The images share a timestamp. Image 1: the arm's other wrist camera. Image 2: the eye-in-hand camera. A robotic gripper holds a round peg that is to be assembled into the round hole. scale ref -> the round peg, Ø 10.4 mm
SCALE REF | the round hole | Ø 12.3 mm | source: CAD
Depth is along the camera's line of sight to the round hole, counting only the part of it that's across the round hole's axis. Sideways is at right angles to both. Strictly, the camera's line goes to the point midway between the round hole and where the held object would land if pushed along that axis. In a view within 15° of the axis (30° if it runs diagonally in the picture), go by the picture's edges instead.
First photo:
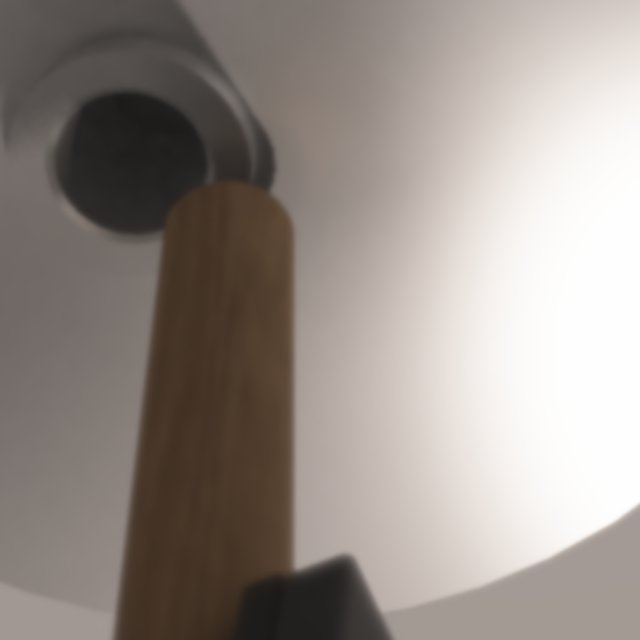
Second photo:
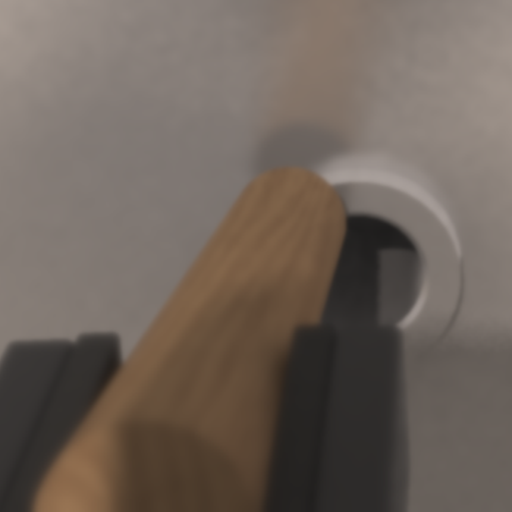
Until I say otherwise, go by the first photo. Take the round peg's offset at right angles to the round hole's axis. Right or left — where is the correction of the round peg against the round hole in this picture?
Left
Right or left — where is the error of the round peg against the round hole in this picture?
Right
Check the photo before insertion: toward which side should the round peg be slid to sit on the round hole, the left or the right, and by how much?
The left, 9.2 mm
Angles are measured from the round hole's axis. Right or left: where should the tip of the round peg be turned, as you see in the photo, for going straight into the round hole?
right
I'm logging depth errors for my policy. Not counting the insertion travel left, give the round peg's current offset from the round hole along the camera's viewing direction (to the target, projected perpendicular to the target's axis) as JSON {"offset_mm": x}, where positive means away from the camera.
{"offset_mm": 1.5}
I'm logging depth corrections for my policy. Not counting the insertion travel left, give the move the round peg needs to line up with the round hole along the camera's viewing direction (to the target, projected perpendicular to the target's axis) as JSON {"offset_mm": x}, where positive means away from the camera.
{"offset_mm": -1.5}
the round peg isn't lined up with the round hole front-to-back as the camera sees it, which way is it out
back, away from the camera
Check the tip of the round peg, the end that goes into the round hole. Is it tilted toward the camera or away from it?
Toward the camera
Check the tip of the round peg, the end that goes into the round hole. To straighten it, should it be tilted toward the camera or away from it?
Away from it
